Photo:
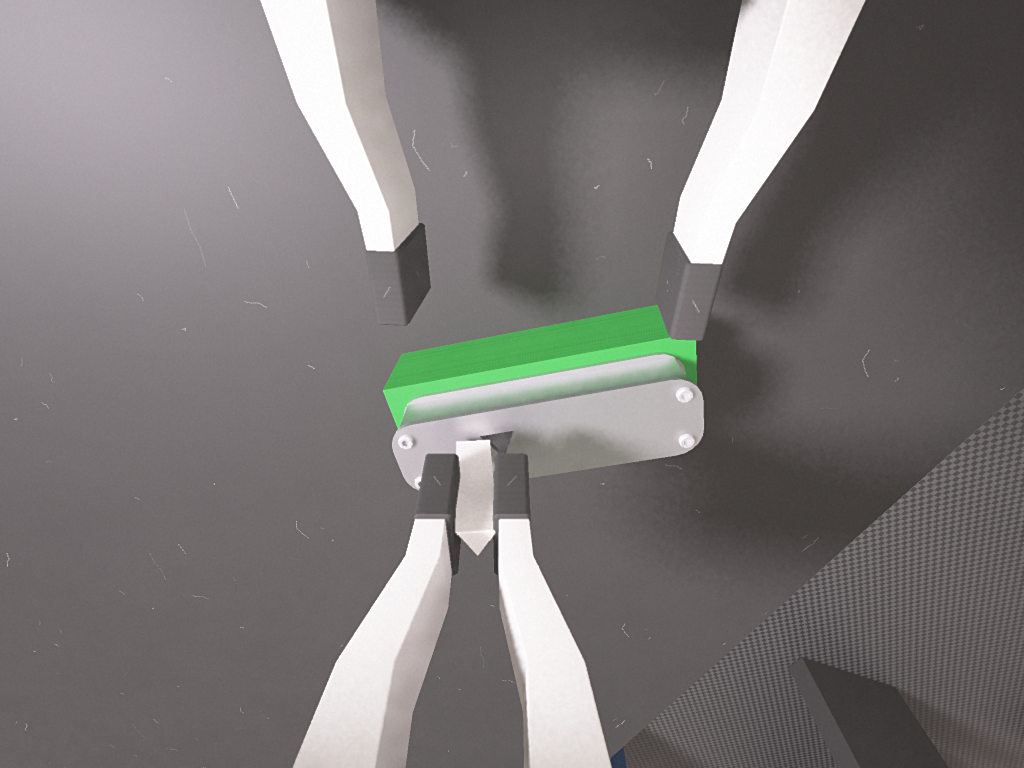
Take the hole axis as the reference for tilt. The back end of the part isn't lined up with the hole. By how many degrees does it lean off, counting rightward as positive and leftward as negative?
+6°

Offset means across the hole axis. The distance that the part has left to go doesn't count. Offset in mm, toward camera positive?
-2 mm

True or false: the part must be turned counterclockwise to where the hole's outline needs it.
True

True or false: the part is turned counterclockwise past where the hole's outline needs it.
False

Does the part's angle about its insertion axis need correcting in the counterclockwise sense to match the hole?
Yes.

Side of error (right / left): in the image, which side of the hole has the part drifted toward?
Left
